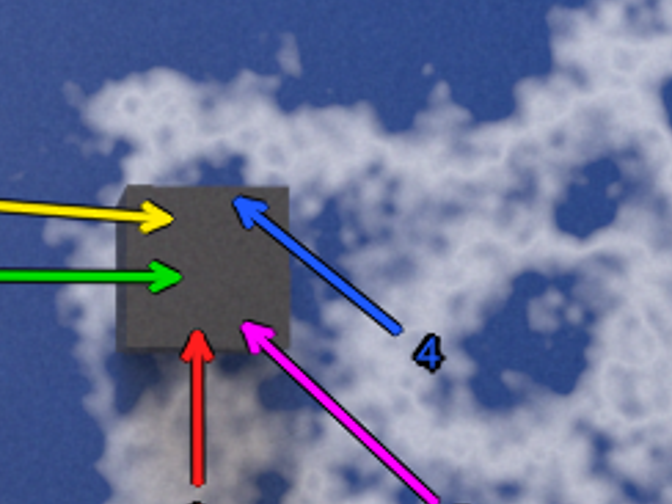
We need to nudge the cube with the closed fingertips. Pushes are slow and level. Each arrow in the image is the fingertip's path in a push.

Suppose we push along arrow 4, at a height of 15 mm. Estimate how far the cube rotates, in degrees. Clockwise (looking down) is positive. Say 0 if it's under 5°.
-40
